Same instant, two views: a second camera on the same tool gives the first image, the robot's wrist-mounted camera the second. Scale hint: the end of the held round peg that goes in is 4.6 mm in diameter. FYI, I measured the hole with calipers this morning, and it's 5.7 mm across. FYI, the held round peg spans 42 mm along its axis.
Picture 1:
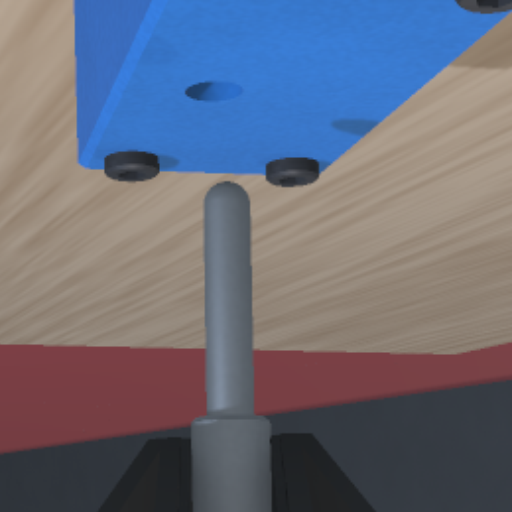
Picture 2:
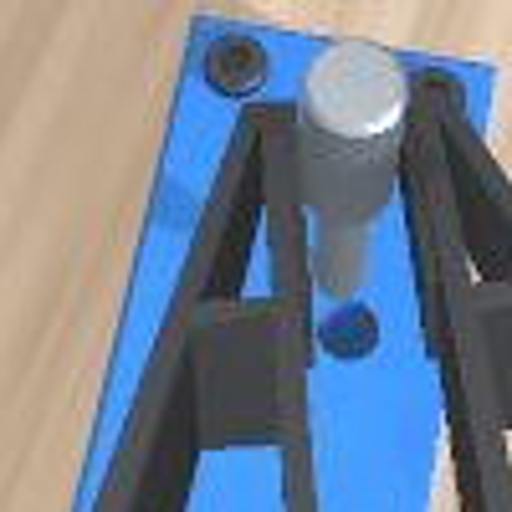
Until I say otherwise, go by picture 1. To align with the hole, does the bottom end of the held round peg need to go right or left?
Left
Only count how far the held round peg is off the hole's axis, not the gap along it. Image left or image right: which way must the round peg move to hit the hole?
Image left
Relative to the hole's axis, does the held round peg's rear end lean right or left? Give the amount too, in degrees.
Left, 1 degree
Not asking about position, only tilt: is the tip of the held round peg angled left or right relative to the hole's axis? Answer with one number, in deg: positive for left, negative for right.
-1
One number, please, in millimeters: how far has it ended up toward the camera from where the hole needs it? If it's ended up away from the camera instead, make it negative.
-2 mm
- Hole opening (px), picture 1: (214, 91)
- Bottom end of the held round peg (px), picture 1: (226, 182)
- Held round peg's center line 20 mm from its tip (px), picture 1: (230, 384)
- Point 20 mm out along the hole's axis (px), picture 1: (221, 293)
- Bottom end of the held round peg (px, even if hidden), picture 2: (338, 281)
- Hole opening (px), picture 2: (348, 330)
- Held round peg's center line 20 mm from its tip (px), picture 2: (345, 197)
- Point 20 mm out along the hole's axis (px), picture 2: (351, 250)
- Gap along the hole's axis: 9 mm
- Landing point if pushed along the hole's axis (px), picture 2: (337, 314)
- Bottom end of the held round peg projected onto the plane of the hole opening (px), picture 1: (223, 96)
